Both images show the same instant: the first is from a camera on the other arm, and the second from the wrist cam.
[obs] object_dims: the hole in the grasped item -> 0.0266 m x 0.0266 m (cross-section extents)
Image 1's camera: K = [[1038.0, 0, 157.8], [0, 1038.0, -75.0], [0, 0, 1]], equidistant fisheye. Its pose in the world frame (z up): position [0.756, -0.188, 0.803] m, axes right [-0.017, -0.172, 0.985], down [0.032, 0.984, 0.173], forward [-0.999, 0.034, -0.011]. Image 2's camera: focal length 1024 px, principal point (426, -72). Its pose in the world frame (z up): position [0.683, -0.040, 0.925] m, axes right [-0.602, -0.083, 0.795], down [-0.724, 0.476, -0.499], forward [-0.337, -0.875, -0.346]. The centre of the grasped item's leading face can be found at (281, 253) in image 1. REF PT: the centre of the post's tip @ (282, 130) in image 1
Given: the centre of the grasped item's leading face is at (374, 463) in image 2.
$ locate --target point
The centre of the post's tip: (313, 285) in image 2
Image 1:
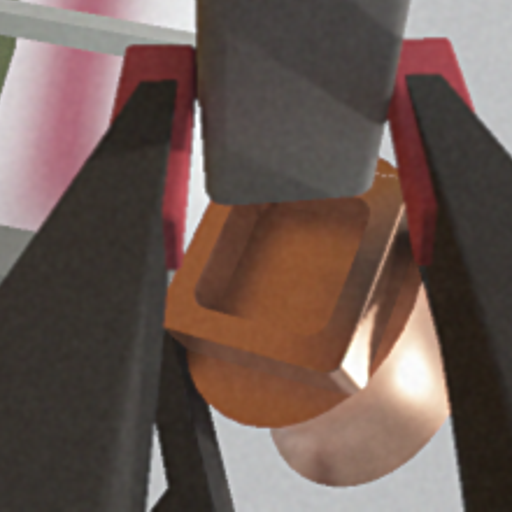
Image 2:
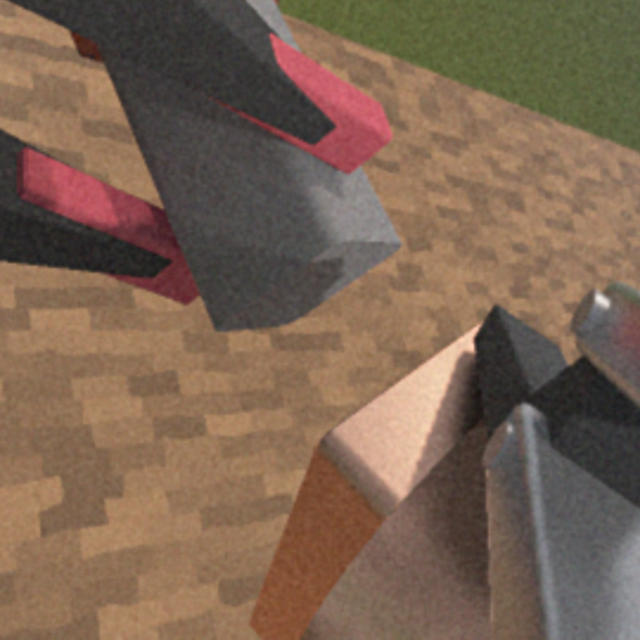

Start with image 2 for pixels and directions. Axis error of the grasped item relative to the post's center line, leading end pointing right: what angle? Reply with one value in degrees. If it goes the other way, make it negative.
-19
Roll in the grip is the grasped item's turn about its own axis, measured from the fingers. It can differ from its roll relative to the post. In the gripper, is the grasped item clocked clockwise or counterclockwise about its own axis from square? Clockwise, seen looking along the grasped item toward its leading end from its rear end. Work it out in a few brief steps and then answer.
Across its leading end, its midline runs from (278, 539) to (453, 401)
Square in the fingers, that would run from (309, 482) to (426, 448)
So it's rolled about 29° counterclockwise
Final answer: Counterclockwise
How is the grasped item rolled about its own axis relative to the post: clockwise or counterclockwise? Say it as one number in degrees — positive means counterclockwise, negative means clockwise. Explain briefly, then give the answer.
Across its leading end, its midline runs from (278, 539) to (453, 401)
Matched to the post, that would run from (309, 482) to (426, 448)
So it's rolled about 29° counterclockwise
Final answer: +29
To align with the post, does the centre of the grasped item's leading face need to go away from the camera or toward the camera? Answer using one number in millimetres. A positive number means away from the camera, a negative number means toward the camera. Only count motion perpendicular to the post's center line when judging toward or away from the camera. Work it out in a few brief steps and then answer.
Image 2: leading end at (374, 463), post at (313, 285)
Image 1: leading end at (281, 253), post at (282, 130)
Let g be the gap along the axis, d the offset away from image 2's camera, and s the offset to the right in image 2
s ≈ -2.9 mm
In image 2 it looks 25.3 mm out along the axis: 0.97 g + 0.23 d = 25.3
In image 1 it looks 21.6 mm out along the axis: 0.56 g - 0.68 d - 0.47 s = 21.6
Solving: g = 27.7 mm, d = -6.9 mm
Final answer: +6.9
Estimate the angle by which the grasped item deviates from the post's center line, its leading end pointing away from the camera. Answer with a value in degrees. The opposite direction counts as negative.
+12
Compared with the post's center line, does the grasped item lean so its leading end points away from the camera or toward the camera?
Away
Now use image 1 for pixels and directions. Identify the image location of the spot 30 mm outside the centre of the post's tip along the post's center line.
(274, 222)
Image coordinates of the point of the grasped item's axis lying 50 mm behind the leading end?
(359, 352)
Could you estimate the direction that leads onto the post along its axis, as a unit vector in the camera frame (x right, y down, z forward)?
[-0.05, -0.71, -0.70]
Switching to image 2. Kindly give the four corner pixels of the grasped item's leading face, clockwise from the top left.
(317, 437), (492, 312), (416, 483), (243, 632)
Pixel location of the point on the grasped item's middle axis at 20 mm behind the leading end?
(481, 574)
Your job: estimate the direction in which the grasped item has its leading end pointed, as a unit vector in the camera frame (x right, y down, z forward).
[-0.73, -0.46, 0.51]
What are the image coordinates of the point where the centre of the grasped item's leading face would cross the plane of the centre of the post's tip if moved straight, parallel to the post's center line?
(292, 285)
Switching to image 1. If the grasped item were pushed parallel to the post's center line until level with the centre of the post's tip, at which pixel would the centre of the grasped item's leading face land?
(289, 170)
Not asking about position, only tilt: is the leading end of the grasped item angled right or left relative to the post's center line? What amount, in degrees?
Left, 22°
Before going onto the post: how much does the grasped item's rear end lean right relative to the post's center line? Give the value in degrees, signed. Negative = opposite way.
+22
